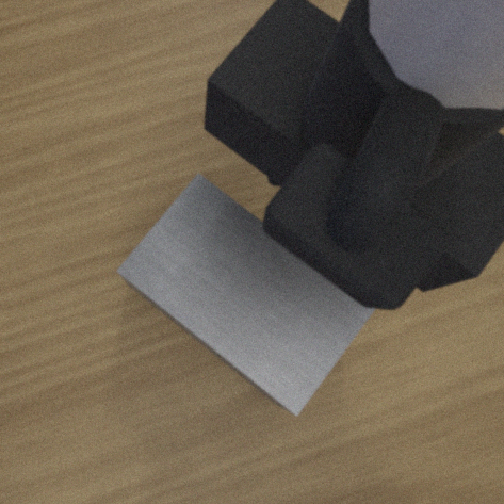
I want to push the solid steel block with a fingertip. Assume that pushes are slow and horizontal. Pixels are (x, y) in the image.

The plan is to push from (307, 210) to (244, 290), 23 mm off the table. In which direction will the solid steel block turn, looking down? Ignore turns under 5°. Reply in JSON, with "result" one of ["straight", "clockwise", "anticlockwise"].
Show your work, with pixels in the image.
In the image, it goes mostly down.
The center of mass is at (240, 295).
The push's line passes through the center of mass.
Pushing down, through the center of mass, slides it with almost no turn.
Answer: {"result": "straight"}
